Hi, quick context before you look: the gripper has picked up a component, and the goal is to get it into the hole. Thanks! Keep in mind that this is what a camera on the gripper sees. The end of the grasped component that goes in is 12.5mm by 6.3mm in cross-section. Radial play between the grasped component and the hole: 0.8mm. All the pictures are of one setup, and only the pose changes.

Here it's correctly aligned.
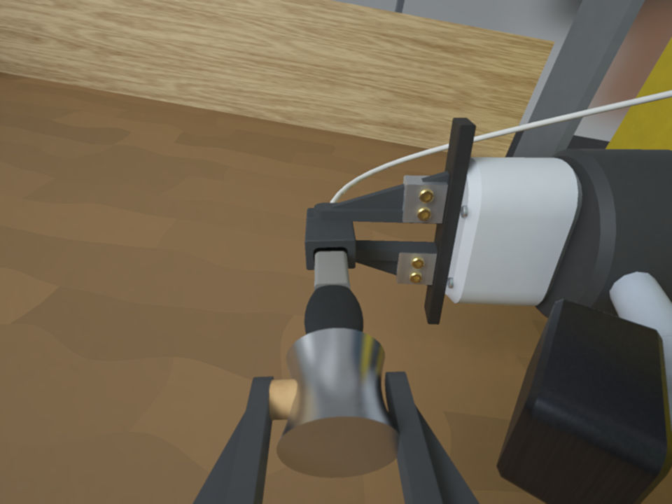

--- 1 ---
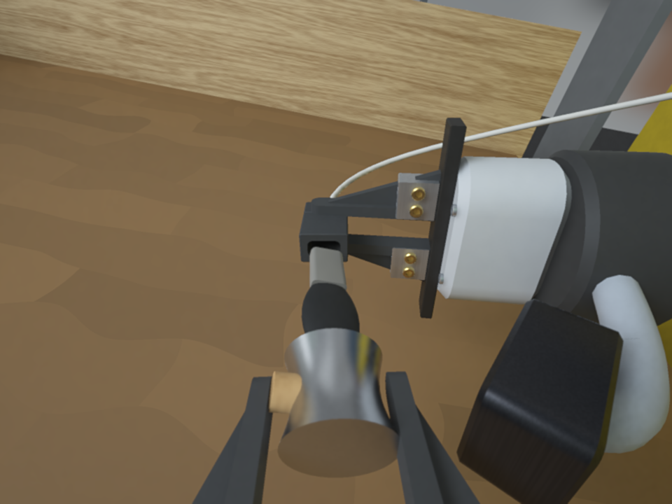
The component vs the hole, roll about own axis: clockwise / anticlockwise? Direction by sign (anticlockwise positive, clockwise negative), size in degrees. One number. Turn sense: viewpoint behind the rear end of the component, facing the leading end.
-14
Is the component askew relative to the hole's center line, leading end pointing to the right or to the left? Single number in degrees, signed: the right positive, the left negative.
-5
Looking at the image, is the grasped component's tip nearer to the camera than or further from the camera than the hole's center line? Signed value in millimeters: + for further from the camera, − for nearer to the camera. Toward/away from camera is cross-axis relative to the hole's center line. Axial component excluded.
-2.7
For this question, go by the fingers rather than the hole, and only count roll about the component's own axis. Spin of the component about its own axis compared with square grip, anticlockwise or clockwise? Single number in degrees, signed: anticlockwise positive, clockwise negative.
-14
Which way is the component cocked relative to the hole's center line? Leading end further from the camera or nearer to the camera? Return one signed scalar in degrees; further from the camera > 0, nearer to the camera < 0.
+1

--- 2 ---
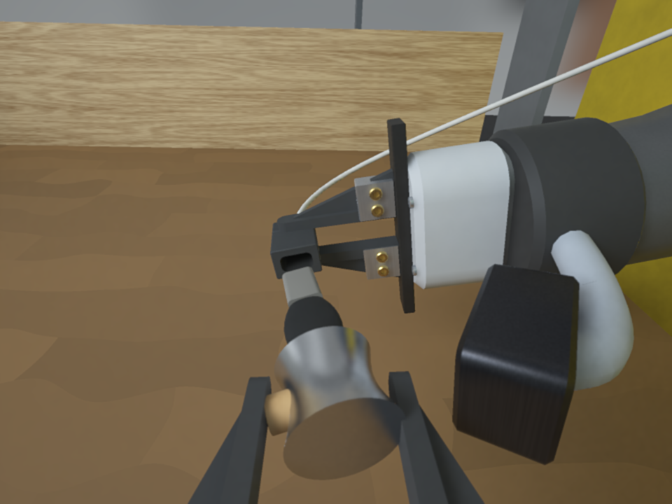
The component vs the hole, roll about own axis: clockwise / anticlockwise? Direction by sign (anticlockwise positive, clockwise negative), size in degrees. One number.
+1
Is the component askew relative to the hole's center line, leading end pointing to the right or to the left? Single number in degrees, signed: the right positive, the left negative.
-6
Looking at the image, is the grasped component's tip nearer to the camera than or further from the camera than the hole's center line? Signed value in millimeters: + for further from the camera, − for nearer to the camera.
-0.1
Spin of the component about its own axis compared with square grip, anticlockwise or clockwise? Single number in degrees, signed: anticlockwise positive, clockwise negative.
+10
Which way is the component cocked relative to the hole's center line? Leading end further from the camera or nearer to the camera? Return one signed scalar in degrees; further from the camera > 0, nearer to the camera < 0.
+4

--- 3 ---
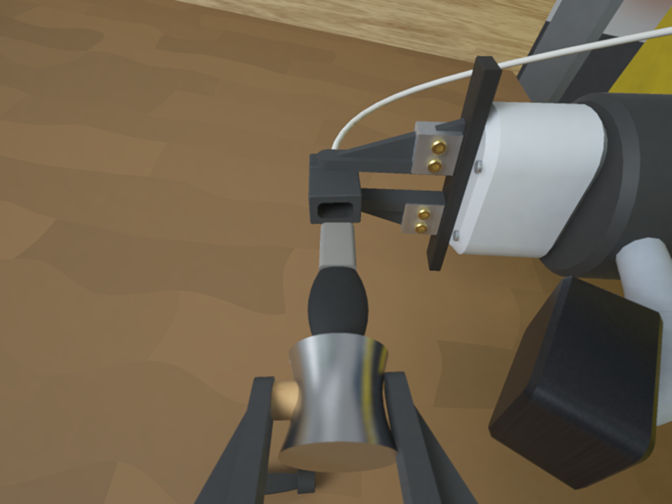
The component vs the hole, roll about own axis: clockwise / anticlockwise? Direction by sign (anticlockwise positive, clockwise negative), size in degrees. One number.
0
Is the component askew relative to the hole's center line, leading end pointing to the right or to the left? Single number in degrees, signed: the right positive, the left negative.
+2
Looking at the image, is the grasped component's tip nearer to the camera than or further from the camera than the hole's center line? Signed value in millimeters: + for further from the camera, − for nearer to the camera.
+1.5
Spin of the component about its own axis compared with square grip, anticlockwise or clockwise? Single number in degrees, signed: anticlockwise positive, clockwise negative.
0
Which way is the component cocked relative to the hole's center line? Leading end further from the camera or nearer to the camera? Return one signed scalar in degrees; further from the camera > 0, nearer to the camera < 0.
0

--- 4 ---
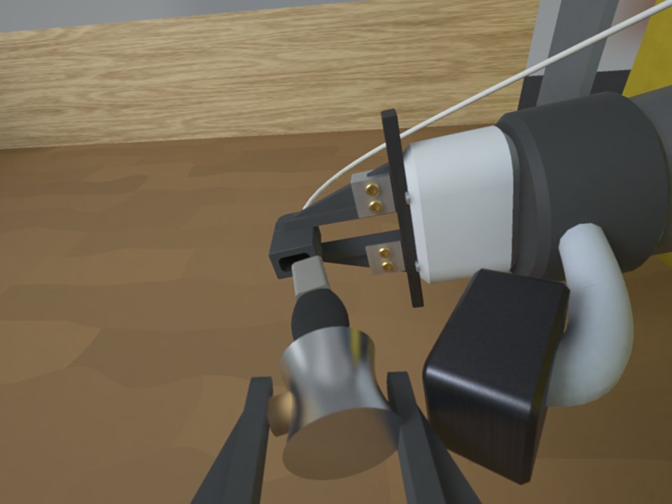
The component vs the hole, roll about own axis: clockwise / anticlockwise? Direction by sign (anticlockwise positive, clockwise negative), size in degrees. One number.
+1
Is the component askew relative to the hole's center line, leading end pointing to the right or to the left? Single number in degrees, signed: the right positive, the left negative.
-7
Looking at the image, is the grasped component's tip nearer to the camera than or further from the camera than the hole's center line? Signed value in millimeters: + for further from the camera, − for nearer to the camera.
-6.3
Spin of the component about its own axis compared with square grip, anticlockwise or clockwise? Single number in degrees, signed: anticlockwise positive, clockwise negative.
+14
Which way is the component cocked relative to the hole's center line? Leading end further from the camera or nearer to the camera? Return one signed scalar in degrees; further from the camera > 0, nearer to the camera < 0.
+4

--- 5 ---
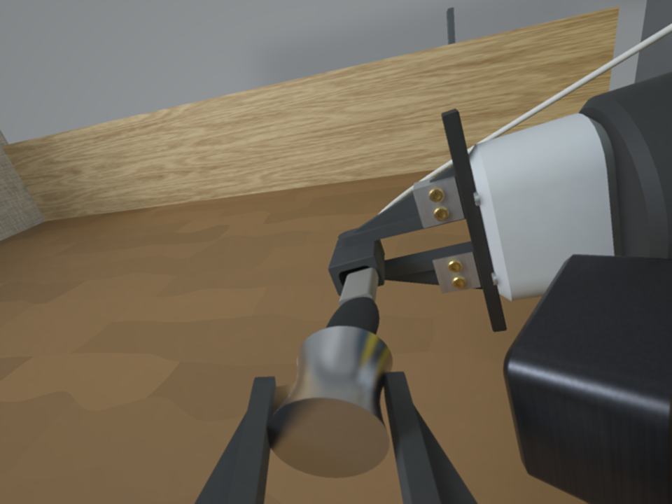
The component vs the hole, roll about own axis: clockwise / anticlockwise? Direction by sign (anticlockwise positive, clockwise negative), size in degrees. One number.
+2
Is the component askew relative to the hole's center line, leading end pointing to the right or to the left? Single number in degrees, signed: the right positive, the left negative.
+2
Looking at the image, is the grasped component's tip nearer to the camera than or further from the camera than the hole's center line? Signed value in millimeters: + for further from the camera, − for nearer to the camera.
-0.5
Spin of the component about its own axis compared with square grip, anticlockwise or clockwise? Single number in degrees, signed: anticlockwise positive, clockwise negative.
+21
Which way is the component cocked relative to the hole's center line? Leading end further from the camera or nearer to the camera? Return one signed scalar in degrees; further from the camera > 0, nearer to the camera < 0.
0

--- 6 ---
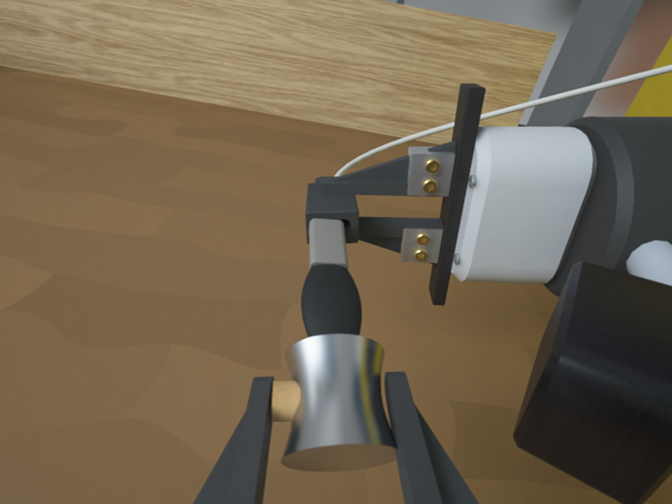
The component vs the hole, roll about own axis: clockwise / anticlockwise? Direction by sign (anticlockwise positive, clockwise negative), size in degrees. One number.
-8
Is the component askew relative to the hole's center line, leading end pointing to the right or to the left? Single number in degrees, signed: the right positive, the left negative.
-1
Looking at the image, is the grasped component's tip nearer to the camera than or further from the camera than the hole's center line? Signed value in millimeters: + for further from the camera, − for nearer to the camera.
-3.6
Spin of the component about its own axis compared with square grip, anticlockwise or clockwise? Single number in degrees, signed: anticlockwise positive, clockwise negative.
-9
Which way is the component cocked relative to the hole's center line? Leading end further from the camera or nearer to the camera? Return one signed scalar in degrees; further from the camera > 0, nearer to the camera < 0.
-16

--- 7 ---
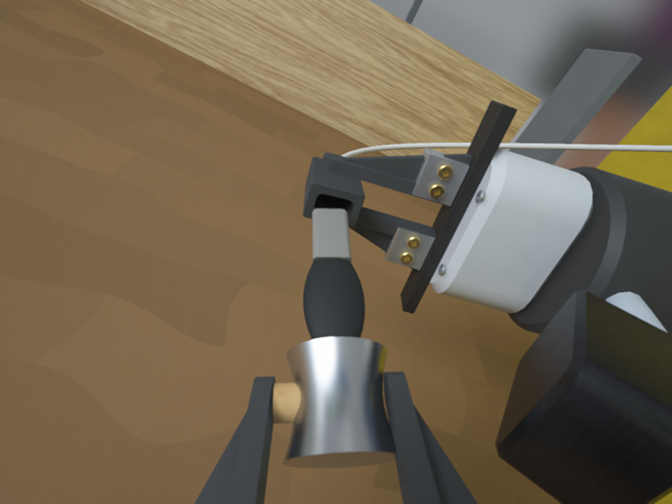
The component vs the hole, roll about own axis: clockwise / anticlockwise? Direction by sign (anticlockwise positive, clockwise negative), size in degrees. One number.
+12
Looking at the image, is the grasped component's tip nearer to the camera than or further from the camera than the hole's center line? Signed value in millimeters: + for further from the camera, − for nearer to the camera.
+1.4
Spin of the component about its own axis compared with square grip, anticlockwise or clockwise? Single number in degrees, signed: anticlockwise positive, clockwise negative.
-5
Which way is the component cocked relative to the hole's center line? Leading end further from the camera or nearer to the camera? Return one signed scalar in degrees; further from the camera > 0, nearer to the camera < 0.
-21
